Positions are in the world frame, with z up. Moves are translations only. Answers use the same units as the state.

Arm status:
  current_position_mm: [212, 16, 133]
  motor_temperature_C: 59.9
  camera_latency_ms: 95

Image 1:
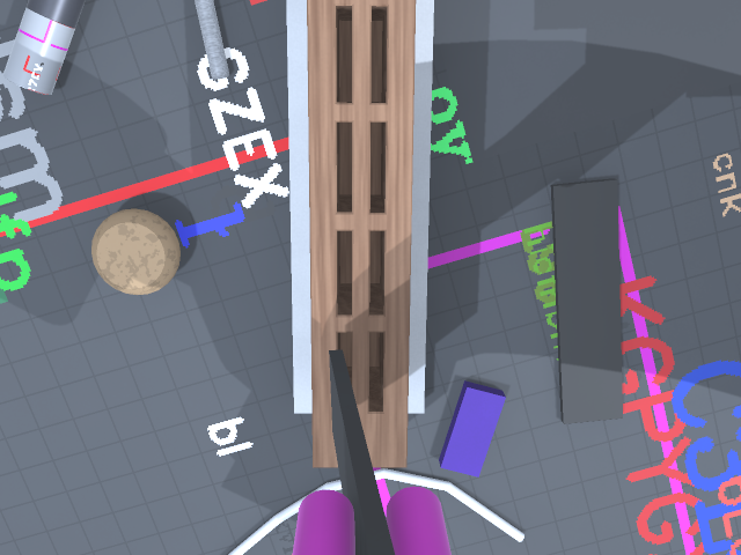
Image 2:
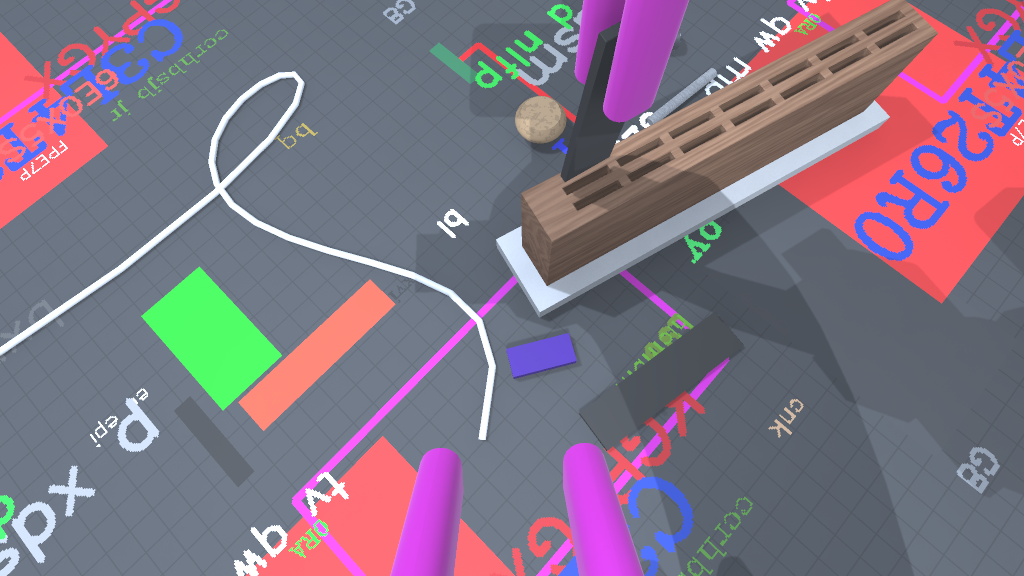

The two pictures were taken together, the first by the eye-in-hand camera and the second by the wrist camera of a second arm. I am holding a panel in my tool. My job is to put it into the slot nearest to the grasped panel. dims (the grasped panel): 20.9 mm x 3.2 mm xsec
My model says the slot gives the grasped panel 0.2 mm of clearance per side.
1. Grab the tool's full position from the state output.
[212, 16, 133]
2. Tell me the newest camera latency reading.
95 ms
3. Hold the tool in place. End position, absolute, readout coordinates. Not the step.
[212, 16, 133]
